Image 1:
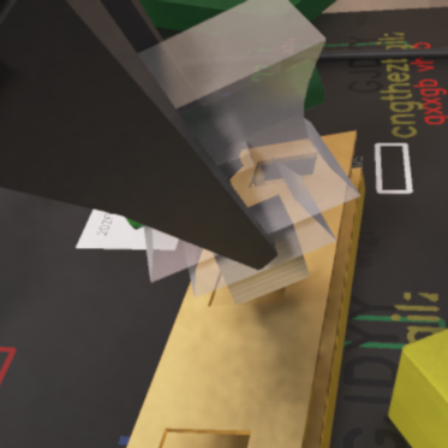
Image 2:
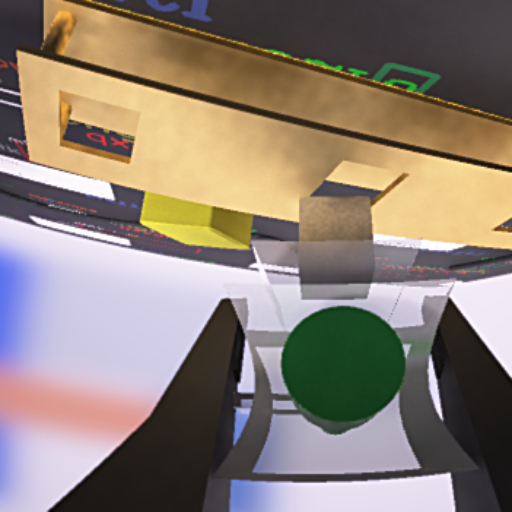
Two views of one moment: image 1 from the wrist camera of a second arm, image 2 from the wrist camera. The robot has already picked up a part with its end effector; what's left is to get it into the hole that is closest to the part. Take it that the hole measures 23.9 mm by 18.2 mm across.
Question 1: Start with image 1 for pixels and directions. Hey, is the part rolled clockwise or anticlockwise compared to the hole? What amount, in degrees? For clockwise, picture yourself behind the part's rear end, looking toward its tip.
Anticlockwise, 23.4°

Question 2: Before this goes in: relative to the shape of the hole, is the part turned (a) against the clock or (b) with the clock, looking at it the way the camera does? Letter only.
a

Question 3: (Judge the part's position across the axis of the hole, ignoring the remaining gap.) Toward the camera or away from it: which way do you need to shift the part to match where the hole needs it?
Away

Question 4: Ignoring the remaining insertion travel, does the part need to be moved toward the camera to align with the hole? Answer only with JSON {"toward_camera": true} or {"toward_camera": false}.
{"toward_camera": false}

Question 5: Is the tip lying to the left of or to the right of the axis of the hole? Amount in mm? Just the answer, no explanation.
Right, 5.7 mm

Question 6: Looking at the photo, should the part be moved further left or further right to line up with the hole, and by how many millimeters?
Further left, 5.7 mm

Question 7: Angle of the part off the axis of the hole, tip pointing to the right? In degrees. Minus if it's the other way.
3.4

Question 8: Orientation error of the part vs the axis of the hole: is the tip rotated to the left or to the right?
Right
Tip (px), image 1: (266,275)
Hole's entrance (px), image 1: (249,284)
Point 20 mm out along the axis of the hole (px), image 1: (232,232)
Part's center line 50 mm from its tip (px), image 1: (207,122)
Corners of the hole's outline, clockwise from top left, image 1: (220,268), (291,262), (282,301), (207,306)
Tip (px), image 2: (333,217)
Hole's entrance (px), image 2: (355,189)
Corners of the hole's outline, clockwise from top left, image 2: (343,160), (410,174), (364,212), (304,202)
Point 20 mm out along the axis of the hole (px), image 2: (358,263)
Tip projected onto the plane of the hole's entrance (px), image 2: (333,199)
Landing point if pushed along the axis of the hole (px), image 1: (270,288)

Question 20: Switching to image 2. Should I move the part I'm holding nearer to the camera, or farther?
I should move it nearer.

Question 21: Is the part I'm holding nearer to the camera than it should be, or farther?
It's farther than it should be.
